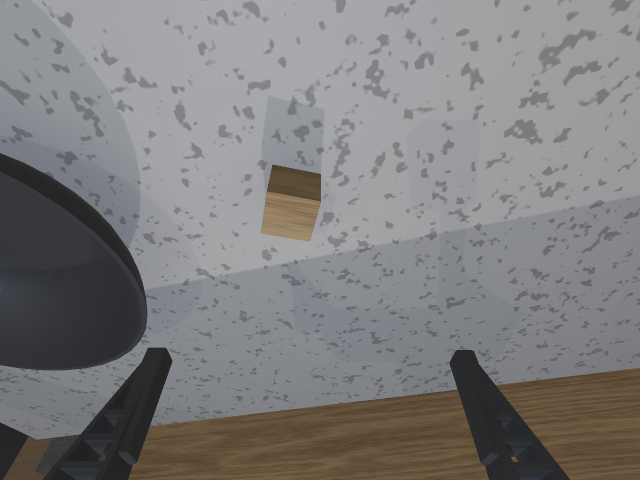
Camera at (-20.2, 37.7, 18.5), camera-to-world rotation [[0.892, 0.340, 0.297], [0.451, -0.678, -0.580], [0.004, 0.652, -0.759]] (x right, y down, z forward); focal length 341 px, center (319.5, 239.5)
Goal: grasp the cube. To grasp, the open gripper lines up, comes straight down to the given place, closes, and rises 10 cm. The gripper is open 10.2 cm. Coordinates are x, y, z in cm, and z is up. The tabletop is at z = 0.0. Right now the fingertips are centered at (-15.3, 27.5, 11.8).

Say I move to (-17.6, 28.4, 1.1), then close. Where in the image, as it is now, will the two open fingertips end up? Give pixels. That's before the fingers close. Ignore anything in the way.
(193, 164) and (374, 167)

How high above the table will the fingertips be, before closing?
1.1 cm

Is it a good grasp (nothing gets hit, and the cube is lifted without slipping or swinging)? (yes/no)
no

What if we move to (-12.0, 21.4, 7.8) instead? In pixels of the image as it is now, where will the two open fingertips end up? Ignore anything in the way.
(230, 357) and (405, 358)

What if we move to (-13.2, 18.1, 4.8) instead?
(207, 336) and (354, 337)

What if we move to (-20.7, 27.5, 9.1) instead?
(44, 253) and (318, 257)

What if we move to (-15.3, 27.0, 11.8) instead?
(167, 360) and (442, 362)

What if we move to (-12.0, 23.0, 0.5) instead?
(256, 252) and (398, 254)

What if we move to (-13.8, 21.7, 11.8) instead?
(178, 421) and (394, 422)

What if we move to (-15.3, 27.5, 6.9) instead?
(204, 258) and (420, 261)

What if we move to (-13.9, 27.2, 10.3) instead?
(215, 334) and (462, 336)
